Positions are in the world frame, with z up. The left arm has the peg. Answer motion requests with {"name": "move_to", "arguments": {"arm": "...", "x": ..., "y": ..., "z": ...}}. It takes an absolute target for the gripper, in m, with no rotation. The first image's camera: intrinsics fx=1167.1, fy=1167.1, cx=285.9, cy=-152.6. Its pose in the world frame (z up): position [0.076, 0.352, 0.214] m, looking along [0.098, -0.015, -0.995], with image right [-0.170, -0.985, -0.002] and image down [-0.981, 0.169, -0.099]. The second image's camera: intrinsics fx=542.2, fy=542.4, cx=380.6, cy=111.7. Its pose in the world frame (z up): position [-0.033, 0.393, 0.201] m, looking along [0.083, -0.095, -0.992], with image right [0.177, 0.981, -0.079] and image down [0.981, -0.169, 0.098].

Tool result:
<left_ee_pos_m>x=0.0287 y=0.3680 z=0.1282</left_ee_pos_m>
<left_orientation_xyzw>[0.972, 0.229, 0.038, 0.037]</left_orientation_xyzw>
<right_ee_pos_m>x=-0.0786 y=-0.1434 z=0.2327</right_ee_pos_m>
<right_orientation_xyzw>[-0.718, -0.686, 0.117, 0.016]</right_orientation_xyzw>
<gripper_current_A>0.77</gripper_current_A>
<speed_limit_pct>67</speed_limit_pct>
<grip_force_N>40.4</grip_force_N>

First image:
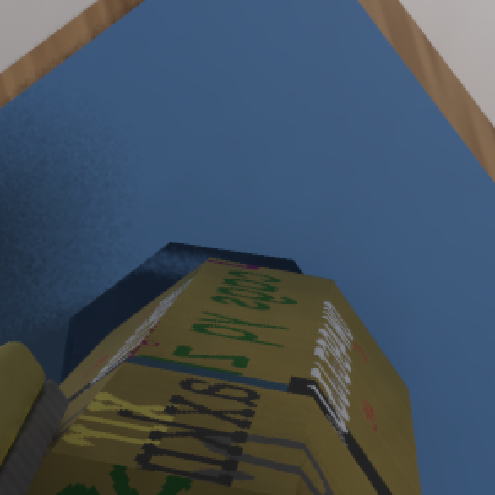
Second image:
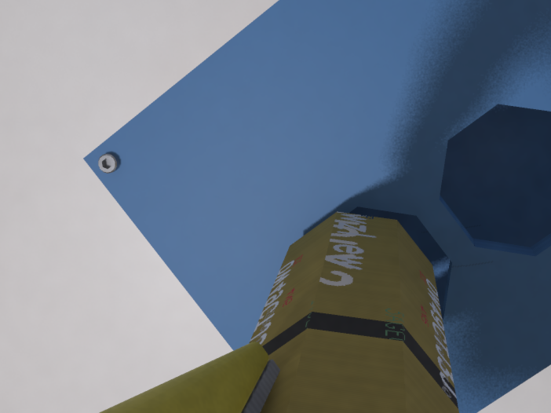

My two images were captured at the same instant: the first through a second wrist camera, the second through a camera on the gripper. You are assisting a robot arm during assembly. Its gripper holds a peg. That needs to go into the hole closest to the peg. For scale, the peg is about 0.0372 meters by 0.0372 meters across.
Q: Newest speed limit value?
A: 67%

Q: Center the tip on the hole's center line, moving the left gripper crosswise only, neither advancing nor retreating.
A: {"name": "move_to", "arguments": {"arm": "left", "x": 0.0304, "y": 0.3726, "z": 0.1282}}
